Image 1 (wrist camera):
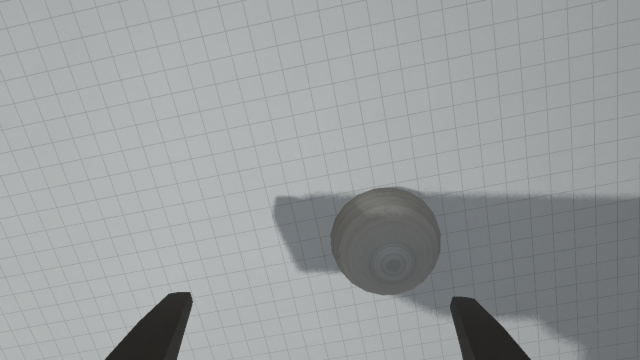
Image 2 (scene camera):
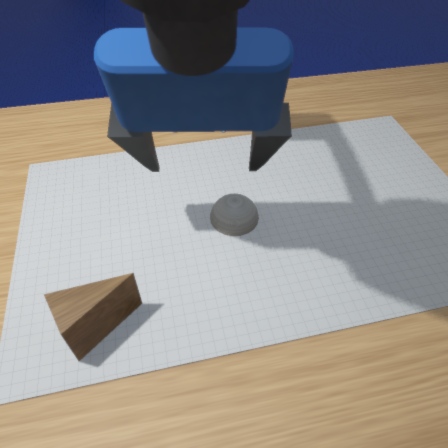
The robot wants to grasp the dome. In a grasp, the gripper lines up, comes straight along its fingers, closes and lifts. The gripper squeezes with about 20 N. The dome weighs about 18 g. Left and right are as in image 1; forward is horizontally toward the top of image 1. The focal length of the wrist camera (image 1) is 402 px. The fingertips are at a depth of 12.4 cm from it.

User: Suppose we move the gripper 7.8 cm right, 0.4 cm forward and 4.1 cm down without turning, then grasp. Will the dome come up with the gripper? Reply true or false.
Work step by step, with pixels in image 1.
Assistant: Open fingertips: (416, 231) and (616, 234)
Their height above the table: 1.6 cm
Way in: a finger hits the dome at (410, 248).
Answer: false

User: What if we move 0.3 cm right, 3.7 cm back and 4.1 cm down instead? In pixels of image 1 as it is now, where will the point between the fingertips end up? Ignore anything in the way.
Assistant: (327, 319)

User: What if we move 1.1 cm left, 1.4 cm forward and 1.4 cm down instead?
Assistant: (287, 237)

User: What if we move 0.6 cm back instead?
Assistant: (321, 314)
